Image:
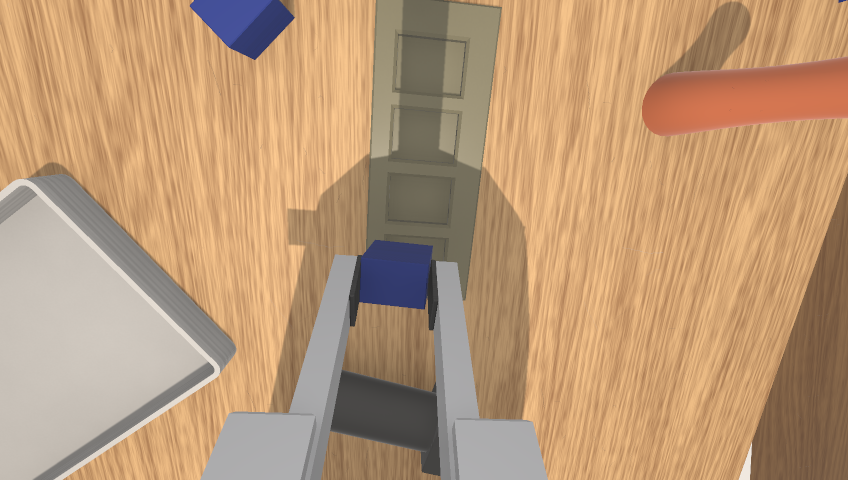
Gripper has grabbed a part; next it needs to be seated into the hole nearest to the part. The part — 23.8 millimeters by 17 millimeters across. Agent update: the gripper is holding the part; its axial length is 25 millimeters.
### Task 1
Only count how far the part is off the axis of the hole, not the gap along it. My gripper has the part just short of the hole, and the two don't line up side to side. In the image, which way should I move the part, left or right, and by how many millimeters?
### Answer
Right, 5.5 mm

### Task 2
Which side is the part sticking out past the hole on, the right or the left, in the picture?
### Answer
left

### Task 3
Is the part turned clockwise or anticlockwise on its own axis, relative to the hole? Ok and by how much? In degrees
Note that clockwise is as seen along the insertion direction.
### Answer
0°

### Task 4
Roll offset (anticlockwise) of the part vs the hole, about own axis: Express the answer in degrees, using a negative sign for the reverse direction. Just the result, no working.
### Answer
0

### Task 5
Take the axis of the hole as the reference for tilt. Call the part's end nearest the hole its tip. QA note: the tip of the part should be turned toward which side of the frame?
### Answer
Left

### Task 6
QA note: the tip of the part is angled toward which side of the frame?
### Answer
Right

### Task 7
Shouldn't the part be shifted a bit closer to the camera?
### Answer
No
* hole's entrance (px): (415, 259)
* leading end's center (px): (402, 262)
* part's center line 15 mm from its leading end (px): (397, 274)
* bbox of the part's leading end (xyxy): [373, 239, 433, 284]
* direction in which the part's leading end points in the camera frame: [0.07, -0.27, 0.96]
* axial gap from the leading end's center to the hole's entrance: 21.4 mm
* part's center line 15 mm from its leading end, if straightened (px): (402, 275)
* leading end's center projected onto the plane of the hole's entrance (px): (403, 246)
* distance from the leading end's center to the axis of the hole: 8.6 mm
